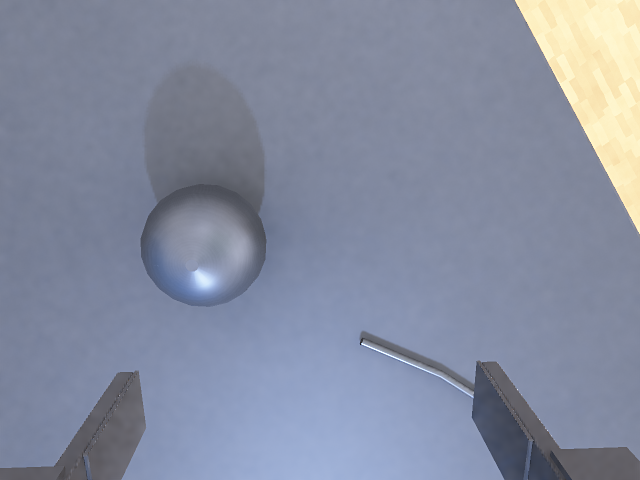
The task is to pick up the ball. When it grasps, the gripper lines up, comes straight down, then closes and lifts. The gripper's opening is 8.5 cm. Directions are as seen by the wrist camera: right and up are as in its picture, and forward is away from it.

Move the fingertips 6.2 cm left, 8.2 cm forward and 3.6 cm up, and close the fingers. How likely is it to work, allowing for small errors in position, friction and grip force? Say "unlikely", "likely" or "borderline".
likely
